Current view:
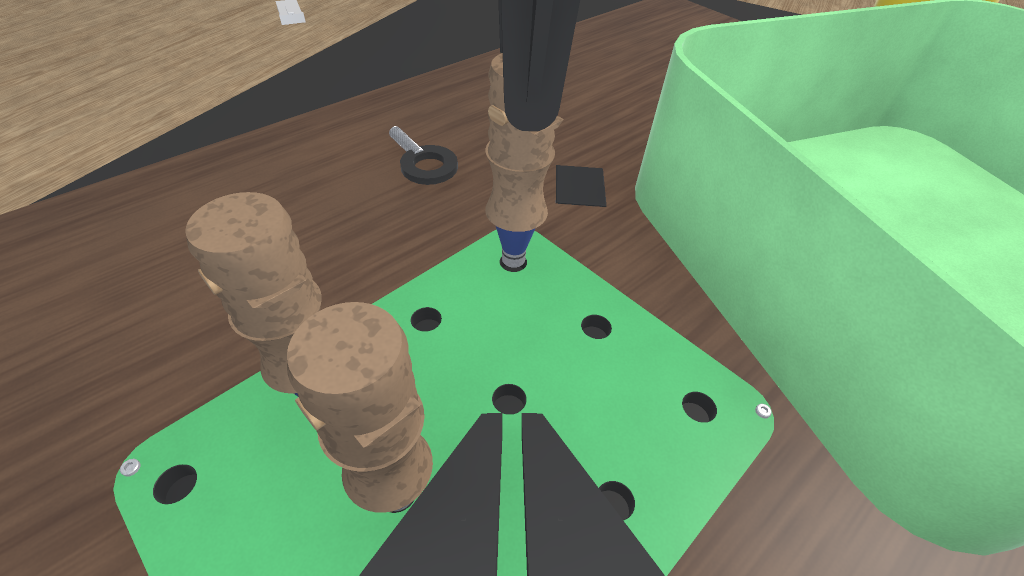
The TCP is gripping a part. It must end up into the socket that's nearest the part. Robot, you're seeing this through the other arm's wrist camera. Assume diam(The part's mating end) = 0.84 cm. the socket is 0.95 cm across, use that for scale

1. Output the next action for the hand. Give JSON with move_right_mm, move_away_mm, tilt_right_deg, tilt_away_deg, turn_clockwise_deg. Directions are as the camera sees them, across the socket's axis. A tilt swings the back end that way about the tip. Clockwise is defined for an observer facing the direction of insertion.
{"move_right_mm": 0.0, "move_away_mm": 0.0, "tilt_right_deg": 0, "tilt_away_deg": 0, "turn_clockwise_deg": 0}
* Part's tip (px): [513, 259]
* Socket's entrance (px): [513, 261]
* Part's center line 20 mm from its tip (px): [516, 216]
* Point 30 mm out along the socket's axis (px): [517, 194]
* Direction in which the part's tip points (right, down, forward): [-0.04, 0.66, 0.75]
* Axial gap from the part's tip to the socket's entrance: 1 mm
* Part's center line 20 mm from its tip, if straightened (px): [516, 216]
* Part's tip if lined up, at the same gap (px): [513, 259]
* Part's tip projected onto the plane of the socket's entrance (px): [513, 261]
